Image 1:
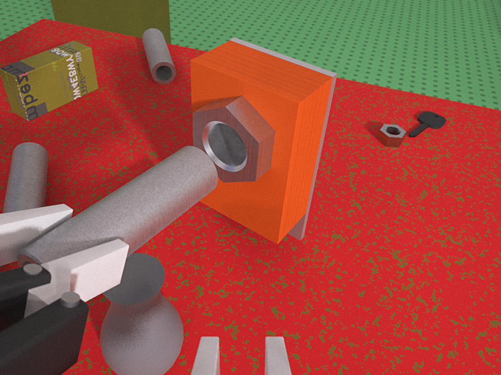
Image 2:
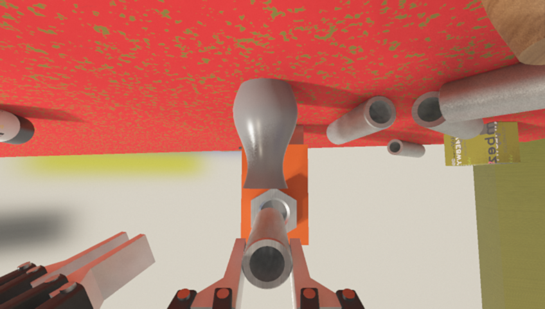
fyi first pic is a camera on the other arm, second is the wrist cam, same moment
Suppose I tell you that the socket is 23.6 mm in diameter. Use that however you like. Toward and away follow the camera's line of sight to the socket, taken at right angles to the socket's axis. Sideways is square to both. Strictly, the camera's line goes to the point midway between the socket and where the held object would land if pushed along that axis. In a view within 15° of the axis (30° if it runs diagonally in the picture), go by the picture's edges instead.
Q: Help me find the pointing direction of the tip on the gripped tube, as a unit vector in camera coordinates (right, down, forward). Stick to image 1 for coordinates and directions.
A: [0.56, -0.48, 0.67]
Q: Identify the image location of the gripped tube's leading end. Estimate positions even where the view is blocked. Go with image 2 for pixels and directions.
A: (269, 222)
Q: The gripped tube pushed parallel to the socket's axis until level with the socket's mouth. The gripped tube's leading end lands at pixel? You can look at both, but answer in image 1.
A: (230, 144)
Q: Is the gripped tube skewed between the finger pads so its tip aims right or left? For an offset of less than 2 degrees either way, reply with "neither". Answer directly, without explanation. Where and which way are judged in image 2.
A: neither
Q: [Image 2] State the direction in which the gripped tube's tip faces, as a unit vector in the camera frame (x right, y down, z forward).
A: [0.00, 0.04, 1.00]
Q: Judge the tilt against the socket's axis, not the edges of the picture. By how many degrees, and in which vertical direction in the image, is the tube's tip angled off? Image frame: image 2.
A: 3° up
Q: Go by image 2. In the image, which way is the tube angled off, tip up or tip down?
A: Tip up
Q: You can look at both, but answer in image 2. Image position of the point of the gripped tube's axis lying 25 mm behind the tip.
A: (268, 231)
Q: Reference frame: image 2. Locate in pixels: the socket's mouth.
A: (273, 213)
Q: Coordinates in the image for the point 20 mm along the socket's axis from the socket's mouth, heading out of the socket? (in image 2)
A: (274, 217)
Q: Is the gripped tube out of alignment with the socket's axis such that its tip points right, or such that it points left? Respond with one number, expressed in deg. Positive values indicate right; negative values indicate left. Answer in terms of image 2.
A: +1
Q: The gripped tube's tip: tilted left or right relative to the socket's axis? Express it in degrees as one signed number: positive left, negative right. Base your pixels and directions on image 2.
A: -1
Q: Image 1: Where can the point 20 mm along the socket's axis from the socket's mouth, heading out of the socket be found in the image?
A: (197, 166)
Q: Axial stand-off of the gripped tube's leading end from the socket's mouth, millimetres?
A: 24 mm
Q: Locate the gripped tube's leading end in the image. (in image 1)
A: (197, 169)
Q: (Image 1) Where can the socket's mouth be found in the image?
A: (224, 147)
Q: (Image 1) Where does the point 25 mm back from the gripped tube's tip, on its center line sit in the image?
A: (158, 197)
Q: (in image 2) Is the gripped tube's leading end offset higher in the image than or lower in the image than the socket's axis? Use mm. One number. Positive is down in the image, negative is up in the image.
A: +3
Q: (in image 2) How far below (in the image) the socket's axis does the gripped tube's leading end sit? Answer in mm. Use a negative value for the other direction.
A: +3
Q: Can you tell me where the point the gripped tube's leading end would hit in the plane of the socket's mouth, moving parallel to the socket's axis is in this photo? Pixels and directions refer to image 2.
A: (269, 217)
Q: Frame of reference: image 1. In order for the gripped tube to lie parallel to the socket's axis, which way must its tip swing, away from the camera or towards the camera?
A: towards
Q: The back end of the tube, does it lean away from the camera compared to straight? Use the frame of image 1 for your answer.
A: No
